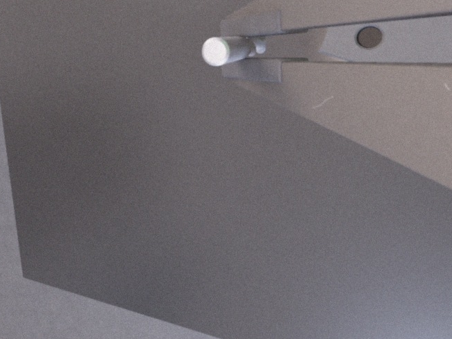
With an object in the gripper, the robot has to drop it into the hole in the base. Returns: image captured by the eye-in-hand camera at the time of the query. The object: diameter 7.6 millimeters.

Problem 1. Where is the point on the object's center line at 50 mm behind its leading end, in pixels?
x=231, y=49
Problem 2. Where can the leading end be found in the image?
x=260, y=44
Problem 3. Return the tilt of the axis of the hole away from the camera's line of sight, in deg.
1.4°
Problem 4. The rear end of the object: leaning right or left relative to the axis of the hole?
Right
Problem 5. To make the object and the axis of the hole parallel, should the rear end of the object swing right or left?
Left
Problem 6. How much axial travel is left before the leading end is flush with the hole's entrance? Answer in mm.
Hard to tell when looking along the axis: probably 0 to 5 mm. A side view would help.
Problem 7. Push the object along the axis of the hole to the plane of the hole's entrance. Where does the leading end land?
x=262, y=44
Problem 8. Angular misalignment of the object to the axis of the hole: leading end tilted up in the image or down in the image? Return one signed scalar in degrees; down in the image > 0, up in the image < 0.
-1.4
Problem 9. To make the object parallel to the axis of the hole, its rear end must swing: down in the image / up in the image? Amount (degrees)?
Up, 1.4°
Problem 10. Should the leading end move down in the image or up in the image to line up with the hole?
Up
